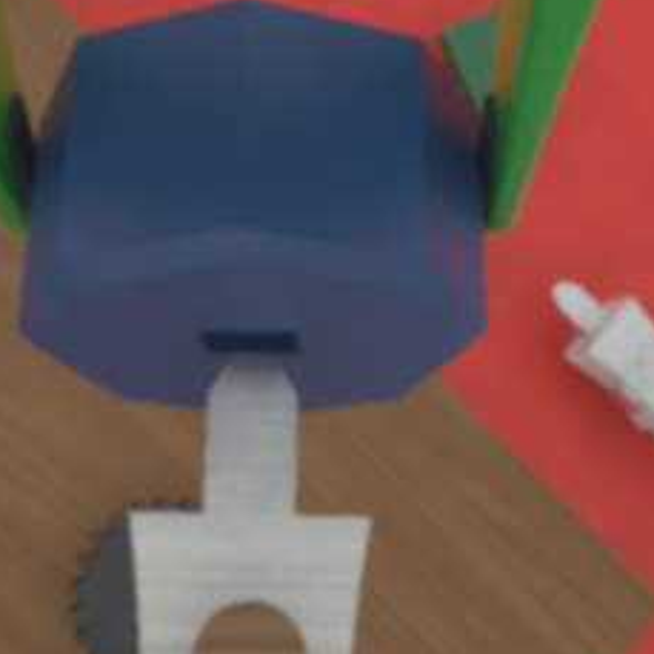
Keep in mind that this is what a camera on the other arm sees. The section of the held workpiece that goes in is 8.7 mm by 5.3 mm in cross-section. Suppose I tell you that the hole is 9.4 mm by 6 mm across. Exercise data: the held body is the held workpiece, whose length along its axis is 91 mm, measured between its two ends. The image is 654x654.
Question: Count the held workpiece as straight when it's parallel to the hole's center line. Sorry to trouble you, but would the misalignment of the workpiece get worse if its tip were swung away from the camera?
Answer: No
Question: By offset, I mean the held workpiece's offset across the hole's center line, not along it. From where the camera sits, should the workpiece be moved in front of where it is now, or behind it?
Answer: in front
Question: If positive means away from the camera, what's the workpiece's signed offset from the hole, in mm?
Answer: +2.6 mm
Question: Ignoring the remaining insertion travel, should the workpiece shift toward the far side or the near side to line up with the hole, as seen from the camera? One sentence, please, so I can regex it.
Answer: It should shift toward the near side.
